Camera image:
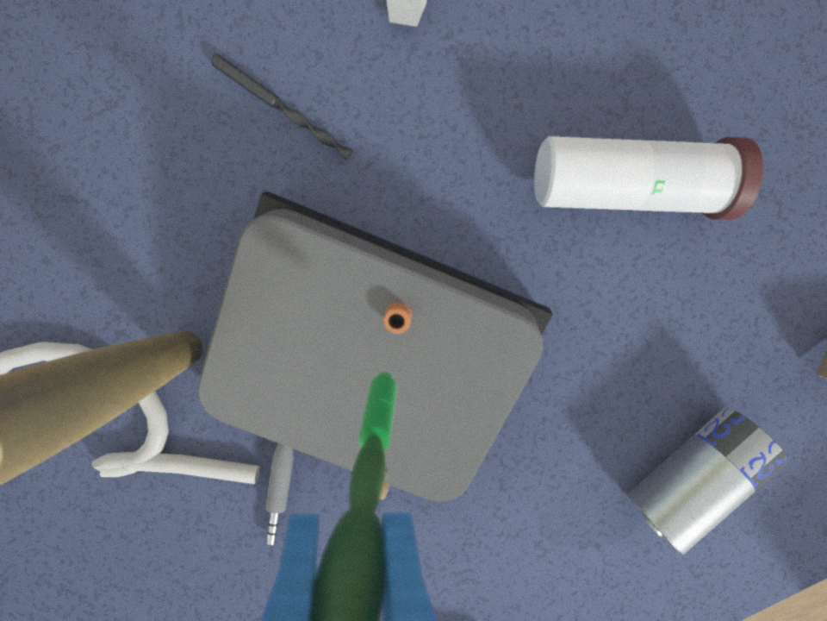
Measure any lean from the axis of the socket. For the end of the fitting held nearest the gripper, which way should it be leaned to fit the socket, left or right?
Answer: left
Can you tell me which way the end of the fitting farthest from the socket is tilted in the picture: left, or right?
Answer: Right
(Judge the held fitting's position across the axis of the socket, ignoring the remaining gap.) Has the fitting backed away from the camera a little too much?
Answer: Yes
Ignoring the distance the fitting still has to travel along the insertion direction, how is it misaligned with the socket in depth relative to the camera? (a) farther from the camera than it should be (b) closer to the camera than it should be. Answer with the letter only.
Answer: a
